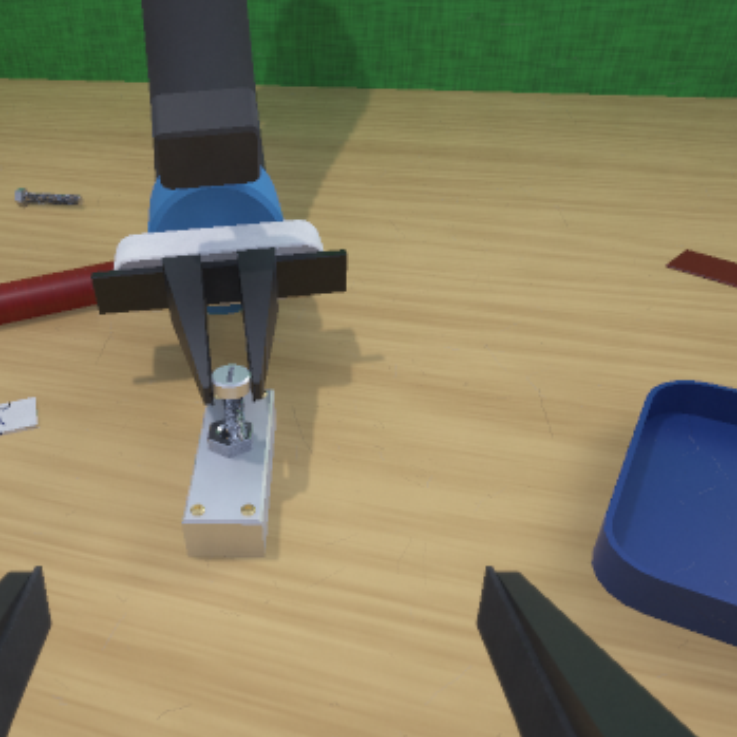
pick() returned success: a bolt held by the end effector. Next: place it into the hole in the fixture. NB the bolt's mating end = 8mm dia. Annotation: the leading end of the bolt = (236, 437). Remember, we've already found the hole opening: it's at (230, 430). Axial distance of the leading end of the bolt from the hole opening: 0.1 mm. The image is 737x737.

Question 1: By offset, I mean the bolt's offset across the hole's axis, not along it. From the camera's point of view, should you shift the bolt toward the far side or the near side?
The far side
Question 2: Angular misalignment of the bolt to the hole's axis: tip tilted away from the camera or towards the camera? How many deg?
0.0 degrees
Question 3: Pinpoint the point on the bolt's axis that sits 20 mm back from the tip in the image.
(232, 396)
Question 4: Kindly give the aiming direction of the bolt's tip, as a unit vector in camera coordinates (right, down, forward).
[0.05, 0.74, 0.67]
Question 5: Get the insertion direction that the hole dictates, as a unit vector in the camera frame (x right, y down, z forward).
[0.05, 0.74, 0.67]
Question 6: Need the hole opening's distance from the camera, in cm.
29.8 cm
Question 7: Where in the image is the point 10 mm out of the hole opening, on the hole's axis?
(227, 410)
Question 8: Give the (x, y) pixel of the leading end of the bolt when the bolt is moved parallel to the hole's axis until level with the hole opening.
(236, 437)
